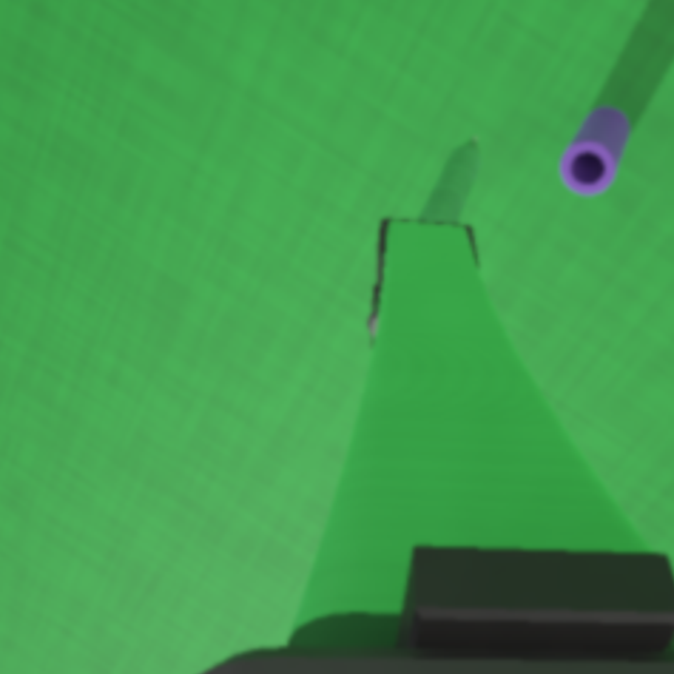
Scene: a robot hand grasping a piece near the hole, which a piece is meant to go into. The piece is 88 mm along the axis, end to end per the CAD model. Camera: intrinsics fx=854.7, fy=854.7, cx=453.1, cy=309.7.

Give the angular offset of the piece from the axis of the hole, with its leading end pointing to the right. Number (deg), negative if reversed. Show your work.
Leading end at (475, 137)
30 mm back along its center line: (452, 187)
If it were straight, that would be at (444, 167)
The difference has a component of 7.5 px to the right
At about 4.17 px/mm, that's 7.5 / 4.17 = 1.8 mm
Its rear end leans asin(1.8 / 30) = 3° that way, so its leading end points to the left
Final answer: -3
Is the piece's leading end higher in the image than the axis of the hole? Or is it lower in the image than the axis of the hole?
Higher
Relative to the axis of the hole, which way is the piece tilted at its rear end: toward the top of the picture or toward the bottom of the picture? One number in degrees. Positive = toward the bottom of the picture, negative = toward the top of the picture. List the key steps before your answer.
Leading end at (475, 137)
30 mm back along its center line: (452, 187)
If it were straight, that would be at (444, 167)
The difference has a component of 20.8 px toward the bottom of the picture
At about 4.2 px/mm, that's 20.8 / 4.2 = 5.0 mm
Its rear end leans asin(5.0 / 30) = 10° that way, so its leading end points toward the top of the picture
Final answer: 10
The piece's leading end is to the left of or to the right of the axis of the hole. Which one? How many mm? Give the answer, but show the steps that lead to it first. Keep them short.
Leading end at (475, 137), hole at (587, 168)
Gap along the axis ≈ 0.2 mm
Pushed straight in, it lands at (476, 136)
Its miss has a component of 112.7 px to the left
Scale that way ≈ 3.82 px/mm
Offset = 112.7 / 3.82 = 29.5 mm
Final answer: Left, 29.5 mm
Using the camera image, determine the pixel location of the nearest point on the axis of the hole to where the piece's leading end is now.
(587, 168)
